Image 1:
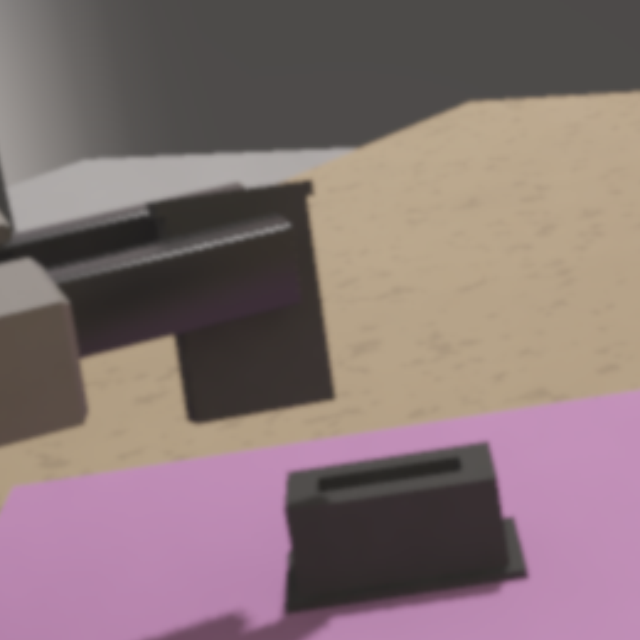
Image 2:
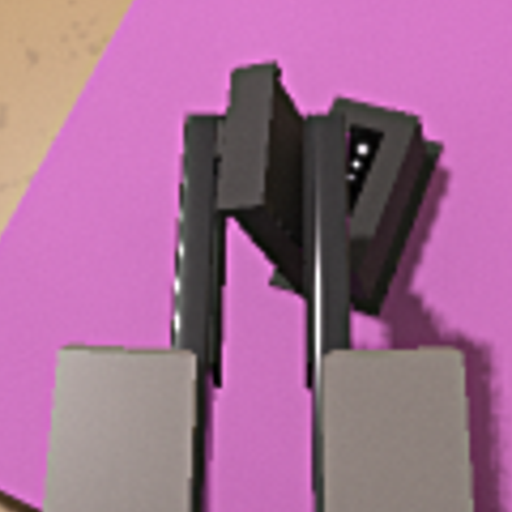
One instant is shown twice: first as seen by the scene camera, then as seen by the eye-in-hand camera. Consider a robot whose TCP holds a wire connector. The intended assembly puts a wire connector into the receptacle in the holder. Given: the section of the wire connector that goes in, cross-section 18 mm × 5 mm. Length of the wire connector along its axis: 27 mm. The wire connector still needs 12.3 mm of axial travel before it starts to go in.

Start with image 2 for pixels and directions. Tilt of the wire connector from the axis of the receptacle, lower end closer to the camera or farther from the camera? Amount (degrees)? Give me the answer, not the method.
Closer, 8.0°
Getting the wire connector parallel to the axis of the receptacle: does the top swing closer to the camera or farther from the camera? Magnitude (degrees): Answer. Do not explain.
Closer, 8.0°
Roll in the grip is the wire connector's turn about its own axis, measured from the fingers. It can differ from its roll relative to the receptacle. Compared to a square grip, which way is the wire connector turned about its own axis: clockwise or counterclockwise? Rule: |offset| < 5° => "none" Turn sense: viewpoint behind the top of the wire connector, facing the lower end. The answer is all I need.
none
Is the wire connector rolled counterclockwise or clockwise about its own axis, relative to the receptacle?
Counterclockwise
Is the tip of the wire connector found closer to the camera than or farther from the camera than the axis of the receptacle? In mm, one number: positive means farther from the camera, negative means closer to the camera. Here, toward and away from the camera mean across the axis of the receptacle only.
-13
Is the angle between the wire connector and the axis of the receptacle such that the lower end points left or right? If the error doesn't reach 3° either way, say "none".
Right
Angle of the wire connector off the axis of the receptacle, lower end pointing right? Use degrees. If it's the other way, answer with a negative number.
7.8
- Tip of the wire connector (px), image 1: (261, 411)
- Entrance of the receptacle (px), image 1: (388, 474)
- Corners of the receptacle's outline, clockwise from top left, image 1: (317, 477), (459, 456), (462, 471), (316, 493)
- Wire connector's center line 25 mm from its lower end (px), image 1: (231, 207)
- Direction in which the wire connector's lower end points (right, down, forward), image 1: [0.14, 0.98, 0.13]
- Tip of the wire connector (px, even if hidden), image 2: (325, 239)
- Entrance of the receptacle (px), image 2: (346, 180)
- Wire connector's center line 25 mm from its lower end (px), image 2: (252, 142)
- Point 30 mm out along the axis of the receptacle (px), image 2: (311, 77)
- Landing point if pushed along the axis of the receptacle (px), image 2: (339, 272)
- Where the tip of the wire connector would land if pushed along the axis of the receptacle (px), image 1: (279, 503)
